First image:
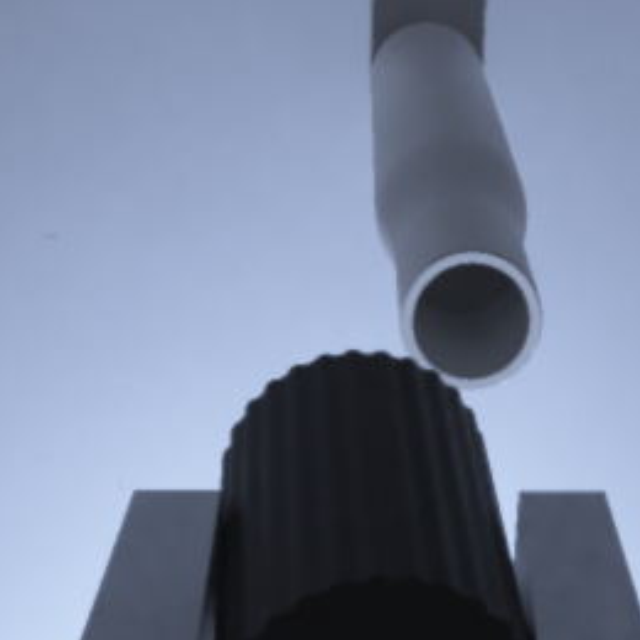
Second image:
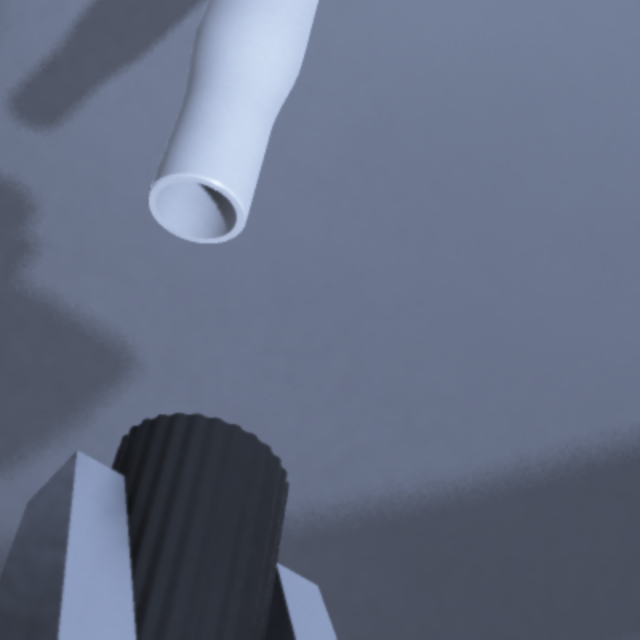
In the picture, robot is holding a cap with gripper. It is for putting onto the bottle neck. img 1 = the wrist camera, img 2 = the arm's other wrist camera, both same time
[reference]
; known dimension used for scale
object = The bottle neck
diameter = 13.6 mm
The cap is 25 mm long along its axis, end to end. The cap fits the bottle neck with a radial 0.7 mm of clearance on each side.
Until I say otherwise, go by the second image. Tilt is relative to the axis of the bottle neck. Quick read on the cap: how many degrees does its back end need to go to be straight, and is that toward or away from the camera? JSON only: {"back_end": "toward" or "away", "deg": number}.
{"back_end": "away", "deg": 8}
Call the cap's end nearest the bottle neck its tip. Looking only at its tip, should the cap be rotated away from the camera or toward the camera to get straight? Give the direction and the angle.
Toward the camera, 8°
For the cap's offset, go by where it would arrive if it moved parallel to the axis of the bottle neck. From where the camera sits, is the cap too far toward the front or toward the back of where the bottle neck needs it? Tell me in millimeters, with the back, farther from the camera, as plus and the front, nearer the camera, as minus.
+5.3 mm
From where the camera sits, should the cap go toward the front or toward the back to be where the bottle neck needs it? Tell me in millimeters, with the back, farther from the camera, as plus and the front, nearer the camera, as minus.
-5.3 mm
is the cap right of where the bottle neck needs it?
yes
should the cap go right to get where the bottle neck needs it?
no
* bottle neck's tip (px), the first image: [471, 321]
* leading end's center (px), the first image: [354, 473]
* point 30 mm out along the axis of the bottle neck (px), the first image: [498, 469]
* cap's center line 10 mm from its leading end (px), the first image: [362, 560]
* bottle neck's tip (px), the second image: [195, 210]
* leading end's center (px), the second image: [202, 472]
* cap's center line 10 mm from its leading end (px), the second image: [182, 554]
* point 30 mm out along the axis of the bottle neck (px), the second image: [130, 413]
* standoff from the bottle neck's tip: 31.4 mm
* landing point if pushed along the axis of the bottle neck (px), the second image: [257, 255]
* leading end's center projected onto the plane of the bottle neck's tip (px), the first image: [355, 316]
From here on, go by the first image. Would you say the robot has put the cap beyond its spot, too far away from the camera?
No
